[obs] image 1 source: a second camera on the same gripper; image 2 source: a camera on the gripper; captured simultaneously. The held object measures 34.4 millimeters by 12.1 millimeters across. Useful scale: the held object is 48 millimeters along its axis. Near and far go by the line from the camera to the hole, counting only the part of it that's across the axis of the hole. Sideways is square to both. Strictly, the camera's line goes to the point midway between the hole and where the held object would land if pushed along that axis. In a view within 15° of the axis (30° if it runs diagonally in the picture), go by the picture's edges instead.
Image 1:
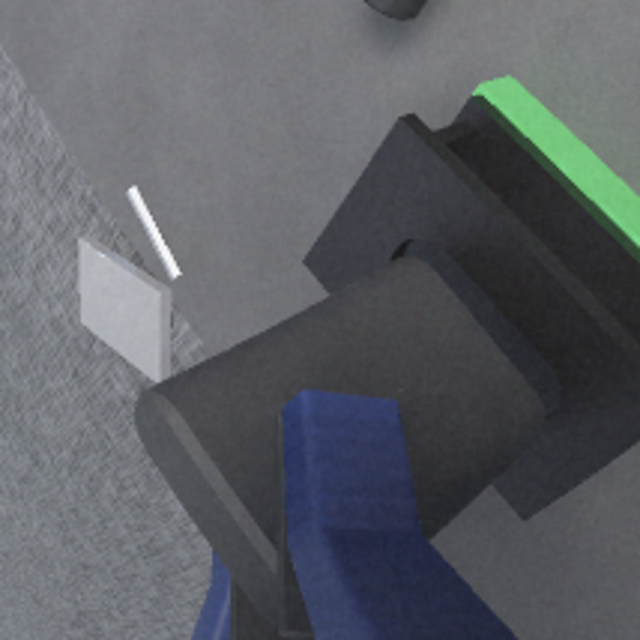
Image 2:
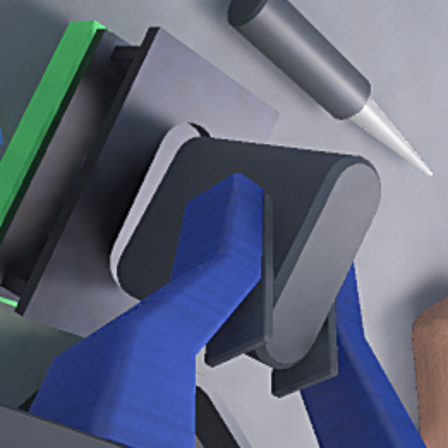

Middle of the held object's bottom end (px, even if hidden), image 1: [466, 347]
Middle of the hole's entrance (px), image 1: [471, 333]
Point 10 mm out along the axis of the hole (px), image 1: [434, 359]
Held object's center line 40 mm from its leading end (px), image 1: [265, 490]
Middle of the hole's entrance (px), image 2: [164, 206]
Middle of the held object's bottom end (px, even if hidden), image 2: [170, 215]
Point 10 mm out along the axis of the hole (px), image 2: [193, 214]
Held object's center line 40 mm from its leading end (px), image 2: [294, 252]
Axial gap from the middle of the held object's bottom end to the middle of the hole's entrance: 3 mm
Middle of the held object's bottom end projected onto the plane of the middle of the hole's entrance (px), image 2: [162, 213]
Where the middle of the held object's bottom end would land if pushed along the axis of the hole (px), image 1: [477, 340]
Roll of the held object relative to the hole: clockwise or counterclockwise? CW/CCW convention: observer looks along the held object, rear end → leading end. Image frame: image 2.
Clockwise
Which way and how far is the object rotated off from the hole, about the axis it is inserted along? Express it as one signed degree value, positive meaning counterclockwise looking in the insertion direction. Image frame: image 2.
-4°
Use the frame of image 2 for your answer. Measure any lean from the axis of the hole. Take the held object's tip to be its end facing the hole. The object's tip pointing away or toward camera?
away
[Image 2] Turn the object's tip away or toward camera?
toward
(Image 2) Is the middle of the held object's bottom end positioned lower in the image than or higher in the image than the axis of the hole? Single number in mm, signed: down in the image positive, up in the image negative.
1
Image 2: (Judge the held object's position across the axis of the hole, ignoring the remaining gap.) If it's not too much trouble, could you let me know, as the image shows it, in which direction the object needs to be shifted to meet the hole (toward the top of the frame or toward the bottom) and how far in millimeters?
Toward the top of the frame, 1 mm
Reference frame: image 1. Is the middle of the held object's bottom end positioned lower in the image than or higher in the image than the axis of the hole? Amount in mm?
Lower, 1 mm
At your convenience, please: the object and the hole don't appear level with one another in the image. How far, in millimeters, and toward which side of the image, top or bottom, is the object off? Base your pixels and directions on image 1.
Toward the bottom, 1 mm
